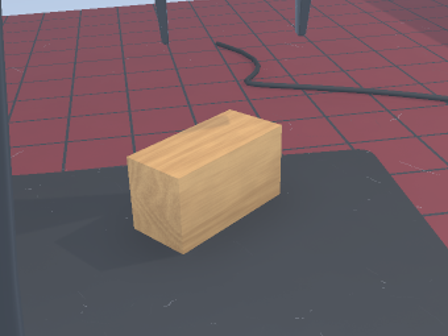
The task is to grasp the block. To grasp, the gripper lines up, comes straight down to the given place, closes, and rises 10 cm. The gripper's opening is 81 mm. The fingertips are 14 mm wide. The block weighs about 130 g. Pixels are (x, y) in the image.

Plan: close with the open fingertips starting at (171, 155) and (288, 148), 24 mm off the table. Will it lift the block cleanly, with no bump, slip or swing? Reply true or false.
false
